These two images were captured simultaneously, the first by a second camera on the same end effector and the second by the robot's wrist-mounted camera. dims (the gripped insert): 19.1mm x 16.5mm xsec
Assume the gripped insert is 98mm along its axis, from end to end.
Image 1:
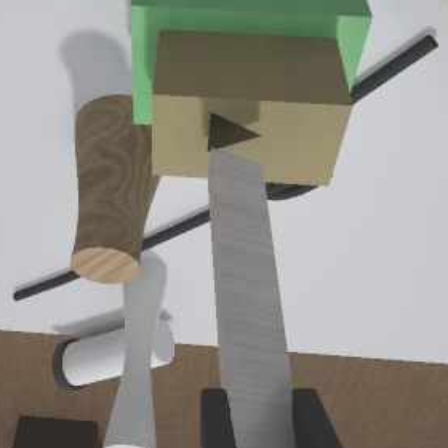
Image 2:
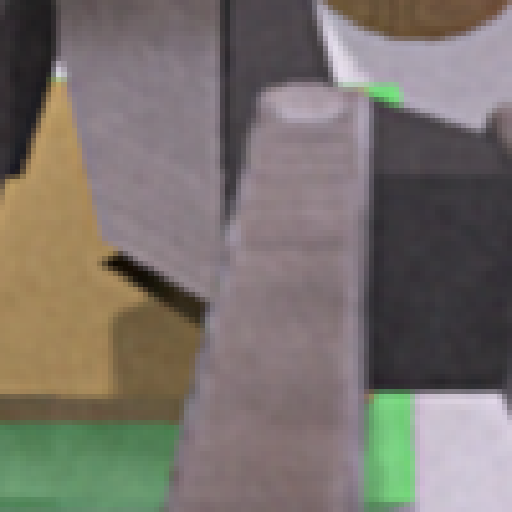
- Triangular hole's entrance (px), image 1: (226, 133)
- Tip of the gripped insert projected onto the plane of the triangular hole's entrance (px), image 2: (186, 257)
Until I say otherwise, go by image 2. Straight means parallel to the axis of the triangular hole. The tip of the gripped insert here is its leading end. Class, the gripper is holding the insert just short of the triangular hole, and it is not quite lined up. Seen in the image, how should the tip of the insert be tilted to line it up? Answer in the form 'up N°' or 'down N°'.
up 7°
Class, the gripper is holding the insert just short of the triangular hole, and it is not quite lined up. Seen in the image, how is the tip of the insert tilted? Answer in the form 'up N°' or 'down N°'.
down 7°
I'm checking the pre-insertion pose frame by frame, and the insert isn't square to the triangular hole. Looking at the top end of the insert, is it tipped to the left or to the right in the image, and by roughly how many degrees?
To the left, about 4°
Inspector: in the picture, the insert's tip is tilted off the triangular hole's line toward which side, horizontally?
Right
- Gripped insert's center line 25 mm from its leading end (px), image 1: (234, 242)
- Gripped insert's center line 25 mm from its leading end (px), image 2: (182, 166)
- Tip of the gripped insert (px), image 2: (189, 239)
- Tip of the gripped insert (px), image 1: (227, 164)
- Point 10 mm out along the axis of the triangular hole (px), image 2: (189, 249)
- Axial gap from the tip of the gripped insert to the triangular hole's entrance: 11.3 mm
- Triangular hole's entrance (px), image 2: (186, 265)
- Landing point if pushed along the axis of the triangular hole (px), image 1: (226, 135)
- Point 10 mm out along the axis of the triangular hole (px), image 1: (227, 158)
